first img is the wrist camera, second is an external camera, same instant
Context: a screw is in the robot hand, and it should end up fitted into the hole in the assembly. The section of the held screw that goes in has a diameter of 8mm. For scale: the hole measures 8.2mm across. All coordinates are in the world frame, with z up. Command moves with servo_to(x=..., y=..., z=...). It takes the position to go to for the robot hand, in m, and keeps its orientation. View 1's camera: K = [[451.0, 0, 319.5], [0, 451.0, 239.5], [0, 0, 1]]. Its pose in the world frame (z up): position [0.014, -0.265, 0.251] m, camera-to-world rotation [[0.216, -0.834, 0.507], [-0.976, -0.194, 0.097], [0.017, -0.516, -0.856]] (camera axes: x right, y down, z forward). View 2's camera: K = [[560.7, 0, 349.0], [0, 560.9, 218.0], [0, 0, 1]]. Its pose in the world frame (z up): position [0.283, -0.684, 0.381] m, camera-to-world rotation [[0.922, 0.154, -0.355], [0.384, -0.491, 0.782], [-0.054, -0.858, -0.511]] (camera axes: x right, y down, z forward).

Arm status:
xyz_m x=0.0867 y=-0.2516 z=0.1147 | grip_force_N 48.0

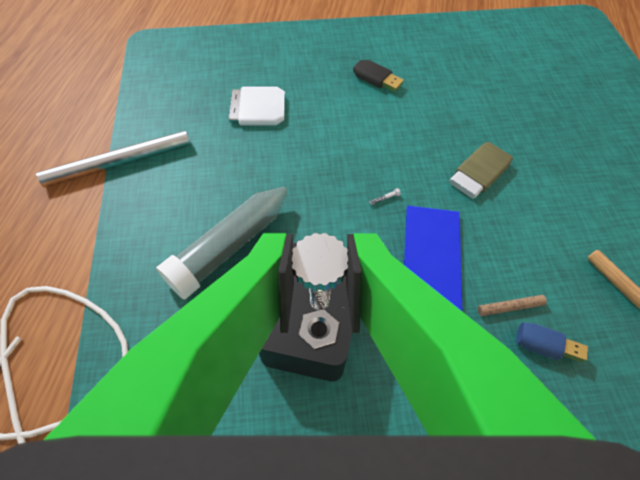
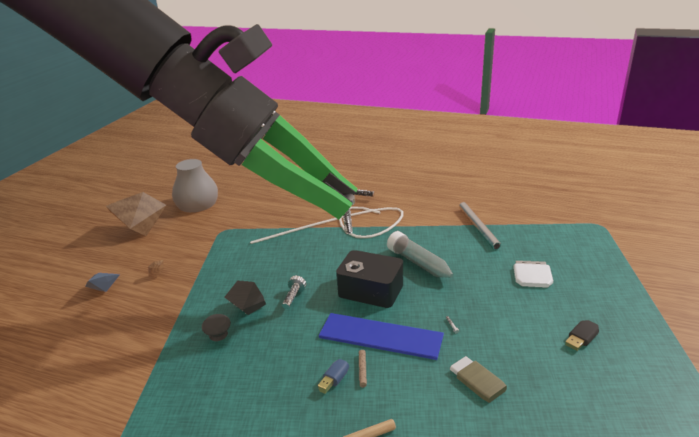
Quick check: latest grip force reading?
48.0 N
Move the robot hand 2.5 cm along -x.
servo_to(x=0.0617, y=-0.2516, z=0.1147)
